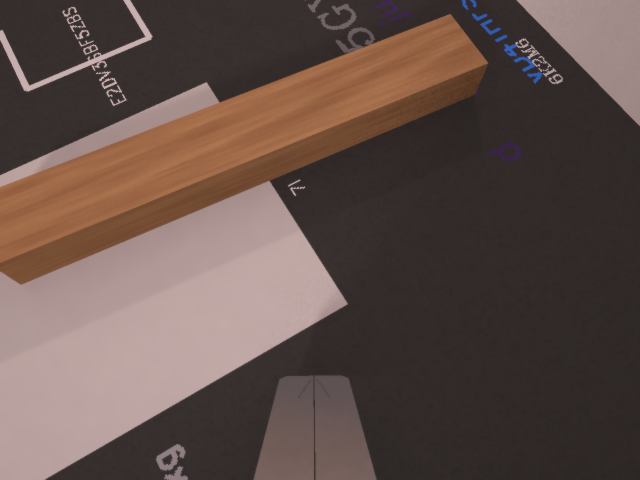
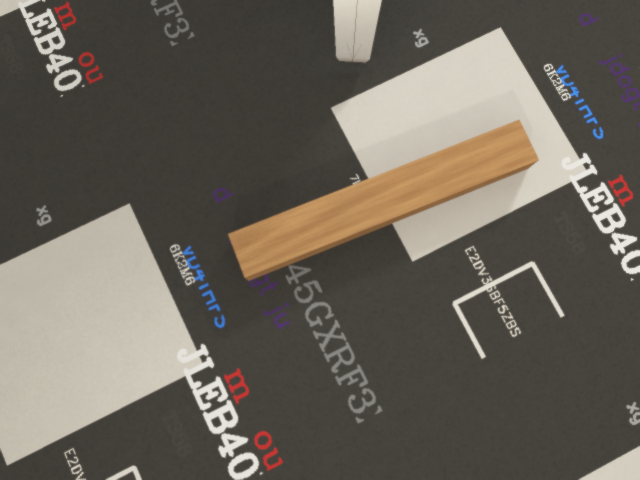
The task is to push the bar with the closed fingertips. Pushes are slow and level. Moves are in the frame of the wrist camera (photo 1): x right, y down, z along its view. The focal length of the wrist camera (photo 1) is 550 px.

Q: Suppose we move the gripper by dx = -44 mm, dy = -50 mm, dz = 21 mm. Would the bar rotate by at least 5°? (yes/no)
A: yes
